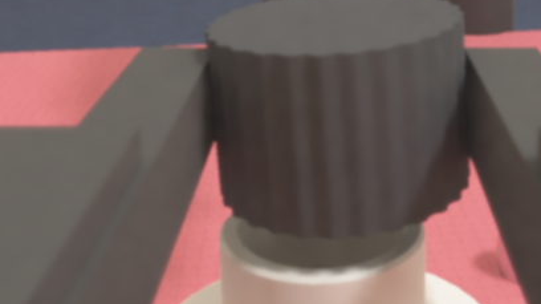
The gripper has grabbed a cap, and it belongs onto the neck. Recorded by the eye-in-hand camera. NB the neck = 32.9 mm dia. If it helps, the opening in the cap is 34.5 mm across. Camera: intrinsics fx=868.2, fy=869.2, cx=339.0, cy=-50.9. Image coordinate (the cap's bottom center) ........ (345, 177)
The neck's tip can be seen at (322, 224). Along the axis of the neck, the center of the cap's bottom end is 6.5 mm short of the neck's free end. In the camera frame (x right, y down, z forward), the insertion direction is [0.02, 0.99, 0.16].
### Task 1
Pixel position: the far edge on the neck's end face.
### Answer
(322, 183)
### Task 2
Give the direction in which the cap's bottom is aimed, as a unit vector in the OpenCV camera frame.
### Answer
[0.07, 0.98, 0.16]
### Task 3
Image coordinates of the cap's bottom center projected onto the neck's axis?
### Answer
(321, 186)
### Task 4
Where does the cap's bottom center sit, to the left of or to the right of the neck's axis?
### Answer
right
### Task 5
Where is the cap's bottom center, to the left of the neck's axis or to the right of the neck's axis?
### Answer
right
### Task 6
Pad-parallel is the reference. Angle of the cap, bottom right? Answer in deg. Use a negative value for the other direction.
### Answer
+4
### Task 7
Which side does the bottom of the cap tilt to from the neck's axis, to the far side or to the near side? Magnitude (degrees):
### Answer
0°
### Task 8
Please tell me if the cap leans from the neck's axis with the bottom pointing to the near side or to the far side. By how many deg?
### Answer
0°
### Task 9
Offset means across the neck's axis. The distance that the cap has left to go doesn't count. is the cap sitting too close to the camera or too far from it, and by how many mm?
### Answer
too far from the camera, 3.0 mm
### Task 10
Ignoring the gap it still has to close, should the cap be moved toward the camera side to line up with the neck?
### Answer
Yes
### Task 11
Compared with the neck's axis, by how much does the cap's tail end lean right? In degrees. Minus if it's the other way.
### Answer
-3
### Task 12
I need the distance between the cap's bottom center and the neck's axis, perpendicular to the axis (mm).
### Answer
4.9 mm
